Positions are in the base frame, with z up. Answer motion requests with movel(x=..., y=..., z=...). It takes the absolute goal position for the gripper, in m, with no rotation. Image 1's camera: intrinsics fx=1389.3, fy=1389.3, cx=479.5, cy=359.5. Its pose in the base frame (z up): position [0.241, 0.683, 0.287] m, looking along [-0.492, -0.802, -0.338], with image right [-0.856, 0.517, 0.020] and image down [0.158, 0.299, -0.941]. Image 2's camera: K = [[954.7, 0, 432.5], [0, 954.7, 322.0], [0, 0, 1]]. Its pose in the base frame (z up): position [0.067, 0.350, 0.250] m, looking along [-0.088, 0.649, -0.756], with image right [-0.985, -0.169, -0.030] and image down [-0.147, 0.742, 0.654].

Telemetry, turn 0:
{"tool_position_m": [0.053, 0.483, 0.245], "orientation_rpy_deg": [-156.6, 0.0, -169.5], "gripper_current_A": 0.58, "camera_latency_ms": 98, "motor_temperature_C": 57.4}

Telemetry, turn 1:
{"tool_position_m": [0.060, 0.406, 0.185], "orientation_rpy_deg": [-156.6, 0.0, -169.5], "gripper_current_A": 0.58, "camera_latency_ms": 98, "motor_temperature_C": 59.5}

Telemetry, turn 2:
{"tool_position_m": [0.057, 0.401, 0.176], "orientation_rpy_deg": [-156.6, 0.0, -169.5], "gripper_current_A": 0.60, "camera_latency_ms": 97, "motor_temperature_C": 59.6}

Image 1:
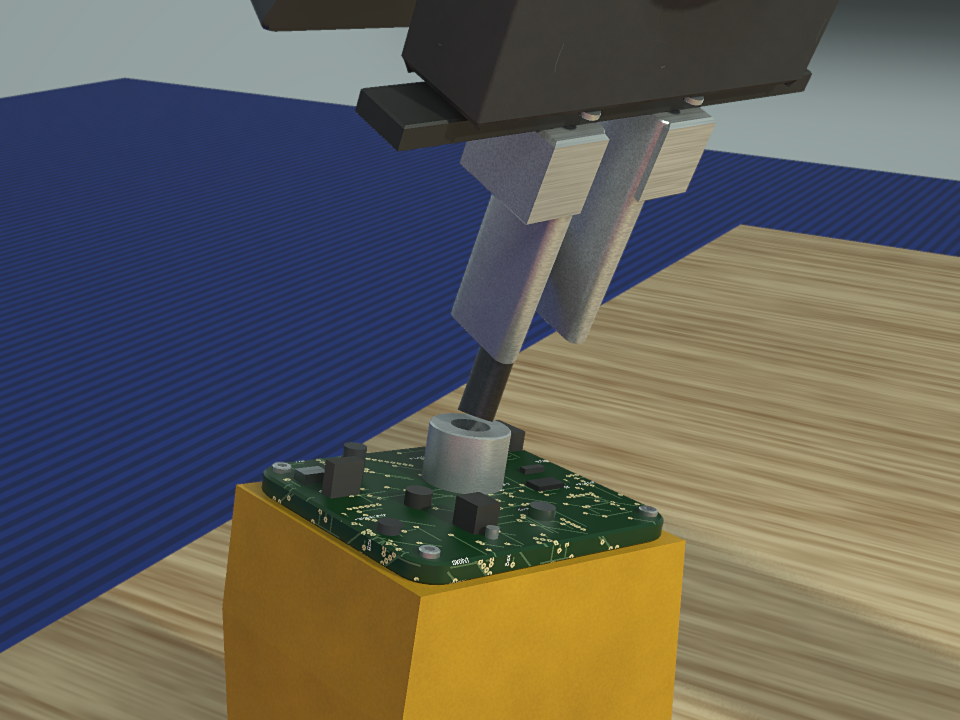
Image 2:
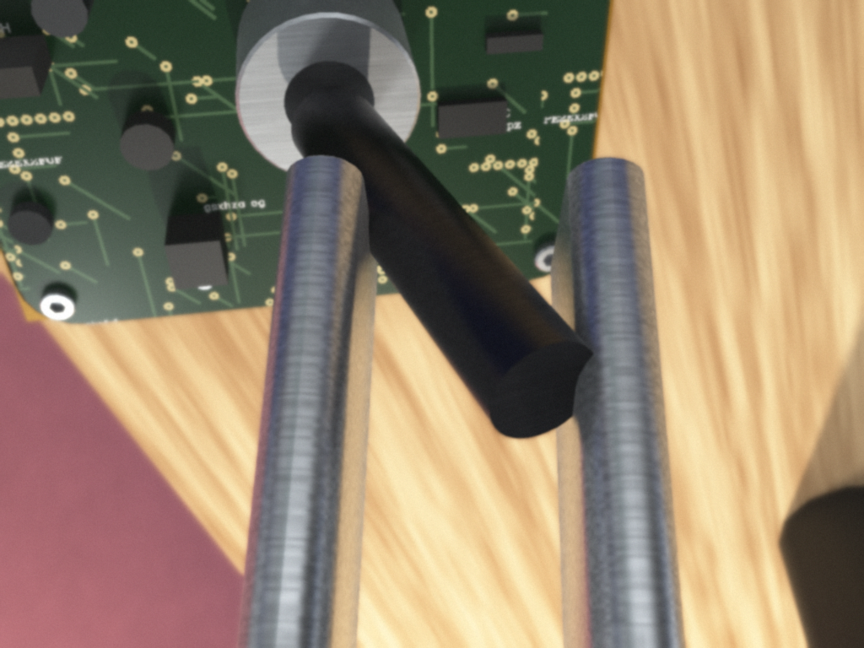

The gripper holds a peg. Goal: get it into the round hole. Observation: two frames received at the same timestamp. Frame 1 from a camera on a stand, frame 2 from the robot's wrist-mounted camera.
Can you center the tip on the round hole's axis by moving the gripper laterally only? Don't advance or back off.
movel(x=0.057, y=0.400, z=0.176)
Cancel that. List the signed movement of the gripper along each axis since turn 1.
[-0.003, -0.005, -0.009]
